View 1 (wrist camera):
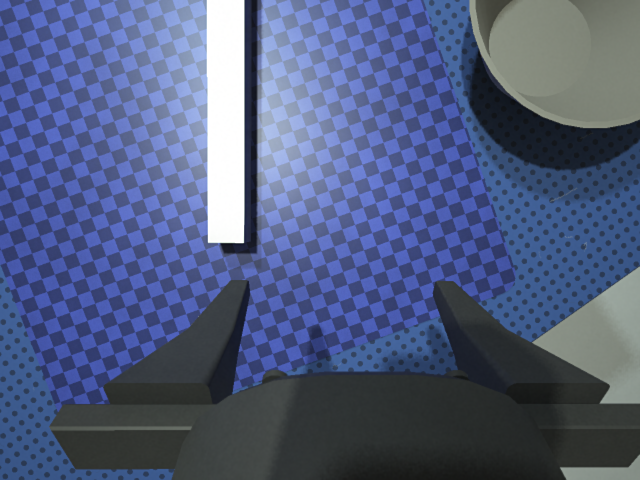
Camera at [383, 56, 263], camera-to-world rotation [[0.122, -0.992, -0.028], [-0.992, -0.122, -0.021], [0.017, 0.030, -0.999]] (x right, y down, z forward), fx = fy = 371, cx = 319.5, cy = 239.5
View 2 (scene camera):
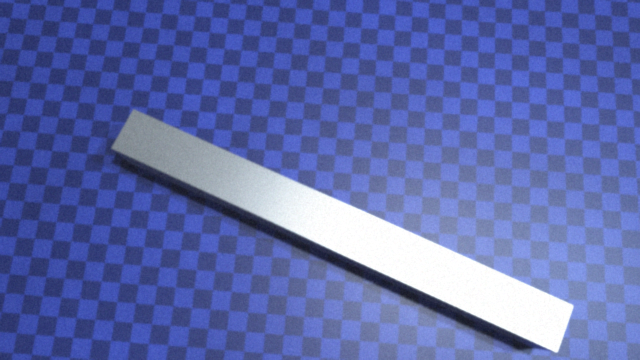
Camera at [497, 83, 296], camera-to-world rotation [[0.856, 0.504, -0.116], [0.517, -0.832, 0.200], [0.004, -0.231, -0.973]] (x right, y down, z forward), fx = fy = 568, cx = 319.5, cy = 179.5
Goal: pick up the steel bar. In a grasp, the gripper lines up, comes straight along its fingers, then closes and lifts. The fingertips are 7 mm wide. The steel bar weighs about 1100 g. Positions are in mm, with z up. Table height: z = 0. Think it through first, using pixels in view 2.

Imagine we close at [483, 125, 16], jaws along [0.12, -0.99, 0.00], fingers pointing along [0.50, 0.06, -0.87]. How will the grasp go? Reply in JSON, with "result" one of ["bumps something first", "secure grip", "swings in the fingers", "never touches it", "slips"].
Open fingertips: [309, 285] and [360, 169]
Their height above the table: 16 mm
Way in: clear.
The fingers overlap it by 15 mm from their tips.
Width at the pads: 22 mm
Once gripped, the pads press on it head-on.
Weight: about 1100 g
Center of mass: [334, 228]
The pads can hold that.
Answer: {"result": "secure grip"}
